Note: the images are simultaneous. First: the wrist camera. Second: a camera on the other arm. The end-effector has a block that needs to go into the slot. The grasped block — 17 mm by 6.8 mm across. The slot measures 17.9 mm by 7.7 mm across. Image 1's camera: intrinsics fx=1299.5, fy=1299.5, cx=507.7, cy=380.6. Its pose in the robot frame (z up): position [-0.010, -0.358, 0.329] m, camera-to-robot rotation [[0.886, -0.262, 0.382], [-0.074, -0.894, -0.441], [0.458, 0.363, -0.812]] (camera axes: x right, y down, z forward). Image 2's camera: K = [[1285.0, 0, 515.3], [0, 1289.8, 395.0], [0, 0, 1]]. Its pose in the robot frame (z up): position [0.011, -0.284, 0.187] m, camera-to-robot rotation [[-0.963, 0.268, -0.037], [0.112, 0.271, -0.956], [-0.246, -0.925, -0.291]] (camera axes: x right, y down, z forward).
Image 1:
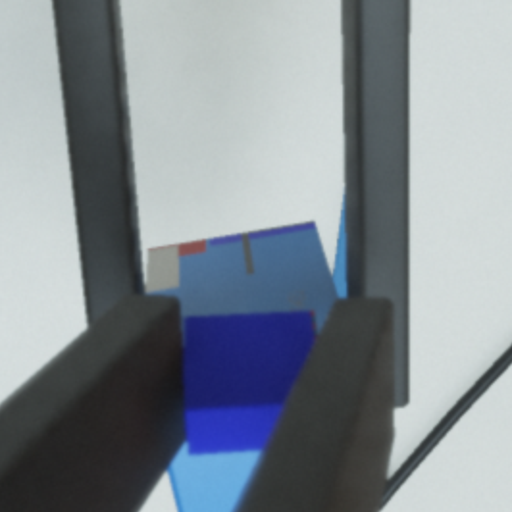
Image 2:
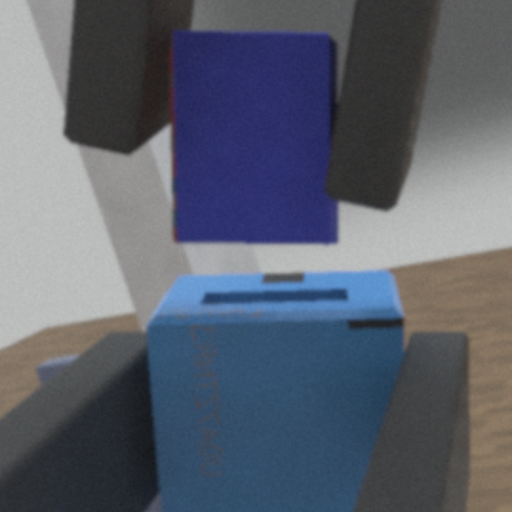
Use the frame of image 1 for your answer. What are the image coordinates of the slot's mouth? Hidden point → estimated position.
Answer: (262, 412)

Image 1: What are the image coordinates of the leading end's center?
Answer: (250, 334)

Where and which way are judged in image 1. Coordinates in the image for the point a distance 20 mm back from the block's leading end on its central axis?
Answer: (257, 418)

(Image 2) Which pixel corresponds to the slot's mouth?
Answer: (275, 296)

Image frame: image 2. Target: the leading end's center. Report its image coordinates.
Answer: (257, 243)

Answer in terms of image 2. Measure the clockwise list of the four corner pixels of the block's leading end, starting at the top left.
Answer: (172, 243), (188, 242), (338, 244), (330, 245)

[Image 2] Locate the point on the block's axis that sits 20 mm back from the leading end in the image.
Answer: (255, 57)

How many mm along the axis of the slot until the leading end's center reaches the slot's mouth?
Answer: 9.2 mm

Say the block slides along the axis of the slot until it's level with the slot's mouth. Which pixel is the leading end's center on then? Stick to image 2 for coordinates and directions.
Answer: (262, 325)

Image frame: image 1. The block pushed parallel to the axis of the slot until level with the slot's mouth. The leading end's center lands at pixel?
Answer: (247, 309)

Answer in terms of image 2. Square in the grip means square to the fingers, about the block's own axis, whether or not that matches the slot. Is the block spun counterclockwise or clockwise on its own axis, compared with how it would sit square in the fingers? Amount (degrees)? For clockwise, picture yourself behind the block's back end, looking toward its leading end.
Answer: Clockwise, 2.8°

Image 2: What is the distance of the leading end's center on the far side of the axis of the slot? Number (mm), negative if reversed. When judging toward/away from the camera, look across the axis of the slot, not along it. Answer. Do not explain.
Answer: -16.3

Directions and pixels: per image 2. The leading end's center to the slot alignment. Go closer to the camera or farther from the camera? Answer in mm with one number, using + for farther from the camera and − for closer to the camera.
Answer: 16.3

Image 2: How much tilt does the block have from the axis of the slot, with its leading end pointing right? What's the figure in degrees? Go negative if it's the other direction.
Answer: -2.4

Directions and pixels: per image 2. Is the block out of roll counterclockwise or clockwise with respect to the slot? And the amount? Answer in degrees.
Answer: Clockwise, 7.8°

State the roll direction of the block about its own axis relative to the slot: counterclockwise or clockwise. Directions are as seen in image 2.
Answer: Clockwise

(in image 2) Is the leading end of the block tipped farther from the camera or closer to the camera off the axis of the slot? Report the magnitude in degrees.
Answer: Closer, 8.1°

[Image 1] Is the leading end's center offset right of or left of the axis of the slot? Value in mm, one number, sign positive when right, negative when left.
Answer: -0.2
